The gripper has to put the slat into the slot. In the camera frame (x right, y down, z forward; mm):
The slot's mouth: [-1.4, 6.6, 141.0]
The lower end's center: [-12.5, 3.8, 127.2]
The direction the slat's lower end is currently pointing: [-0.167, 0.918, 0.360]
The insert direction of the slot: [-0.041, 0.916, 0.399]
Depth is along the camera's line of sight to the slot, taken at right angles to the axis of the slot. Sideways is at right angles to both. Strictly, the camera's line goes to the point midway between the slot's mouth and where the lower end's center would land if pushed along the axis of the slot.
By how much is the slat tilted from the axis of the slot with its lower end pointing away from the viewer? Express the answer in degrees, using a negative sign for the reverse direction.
-2
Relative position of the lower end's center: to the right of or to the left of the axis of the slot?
left
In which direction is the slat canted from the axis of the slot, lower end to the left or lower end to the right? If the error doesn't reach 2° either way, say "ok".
left
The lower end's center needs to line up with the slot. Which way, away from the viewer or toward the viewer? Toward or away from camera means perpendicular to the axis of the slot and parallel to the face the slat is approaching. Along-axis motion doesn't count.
away
